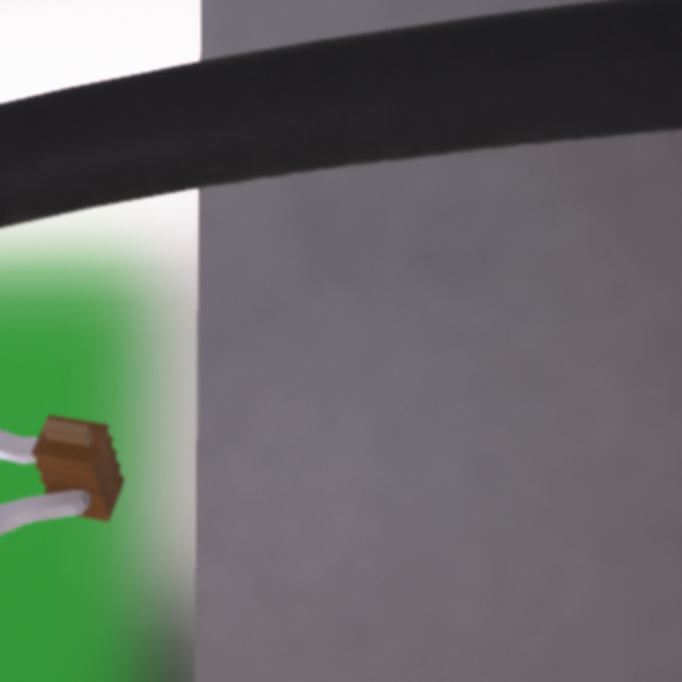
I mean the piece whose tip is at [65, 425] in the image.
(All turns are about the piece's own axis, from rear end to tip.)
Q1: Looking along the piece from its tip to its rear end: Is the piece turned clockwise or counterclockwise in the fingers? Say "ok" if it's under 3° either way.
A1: clockwise
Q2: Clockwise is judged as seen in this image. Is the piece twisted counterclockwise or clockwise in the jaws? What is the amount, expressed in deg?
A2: clockwise, 7°
